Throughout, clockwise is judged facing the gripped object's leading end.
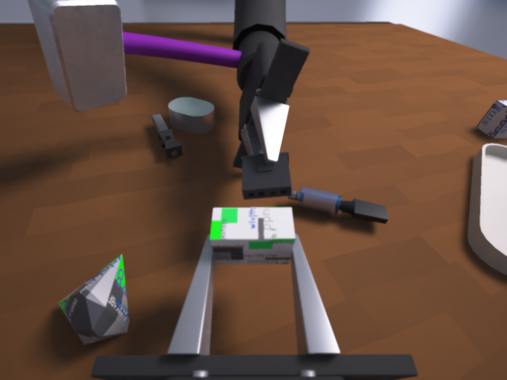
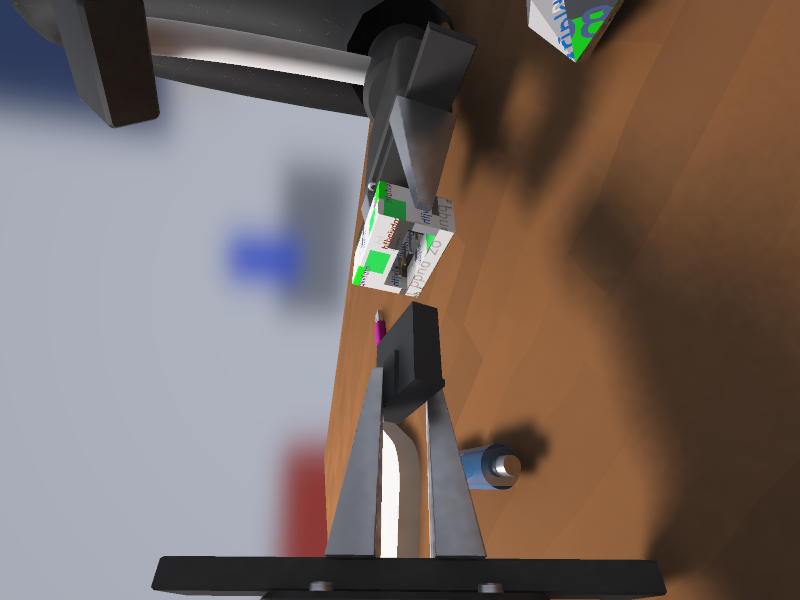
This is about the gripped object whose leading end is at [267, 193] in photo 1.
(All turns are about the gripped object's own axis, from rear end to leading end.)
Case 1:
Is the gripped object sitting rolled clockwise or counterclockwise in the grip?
counterclockwise

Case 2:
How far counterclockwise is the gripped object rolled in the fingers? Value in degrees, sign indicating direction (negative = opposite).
25.9
